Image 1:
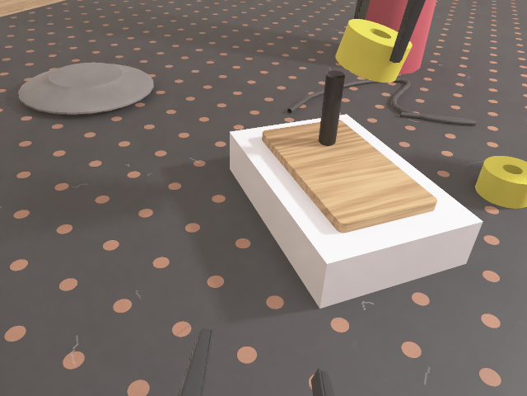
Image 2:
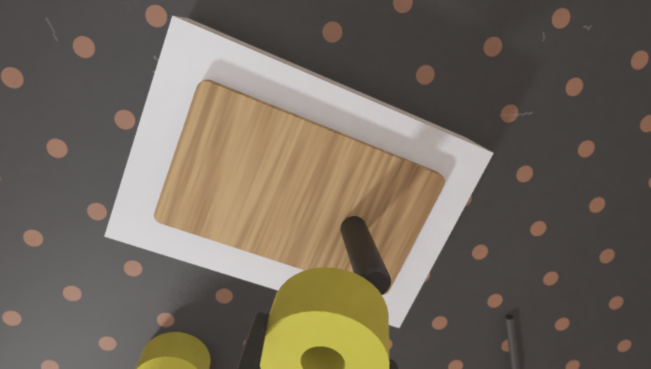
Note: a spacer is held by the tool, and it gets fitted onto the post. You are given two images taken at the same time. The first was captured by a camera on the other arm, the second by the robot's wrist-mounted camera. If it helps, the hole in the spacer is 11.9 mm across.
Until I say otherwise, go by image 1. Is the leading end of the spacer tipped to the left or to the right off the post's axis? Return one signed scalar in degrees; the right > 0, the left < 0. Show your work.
Leading end at [365, 66]
10 mm back along its center line: [373, 49]
If it were straight, that would be at [368, 48]
The difference has a component of 4.8 px to the right
At about 1.94 px/mm, that's 4.8 / 1.94 = 2.5 mm
Its tail end leans asin(2.5 / 10) = 14° that way, so its leading end points to the left
So: -14
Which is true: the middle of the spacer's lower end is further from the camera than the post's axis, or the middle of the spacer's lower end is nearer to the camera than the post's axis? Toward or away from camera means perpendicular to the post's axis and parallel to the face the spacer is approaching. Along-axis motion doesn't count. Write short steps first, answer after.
Image 1: leading end at [365, 66], post at [335, 73]
Image 2: leading end at [330, 314], post at [375, 284]
Let g be the gap along the axis, d the offset away from image 1's camera, and s the offset to the right in image 1
s ≈ 15.4 mm
In image 1 it looks 4.7 mm out along the axis: 0.94 g + 0.33 d - 0.01 s = 4.7
In image 2 it looks 3.5 mm out along the axis: 0.55 g + 0.82 d + 0.18 s = 3.5
Solving: g = 6.3 mm, d = -3.4 mm
So: nearer
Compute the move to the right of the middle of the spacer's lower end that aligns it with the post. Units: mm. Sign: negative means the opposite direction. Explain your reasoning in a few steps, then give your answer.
Leading end at [365, 66], post at [335, 73]
Gap along the axis ≈ 6.2 mm
Pushed straight on, it lands at [363, 78]
Its miss has a component of 28.3 px to the right
Scale that way ≈ 1.84 px/mm
Offset = 28.3 / 1.84 = 15.4 mm
So: -15.4
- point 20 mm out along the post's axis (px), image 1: [340, 36]
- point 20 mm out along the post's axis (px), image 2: [390, 323]
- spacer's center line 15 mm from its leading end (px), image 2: [324, 352]
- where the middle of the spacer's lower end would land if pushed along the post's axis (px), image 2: [328, 302]
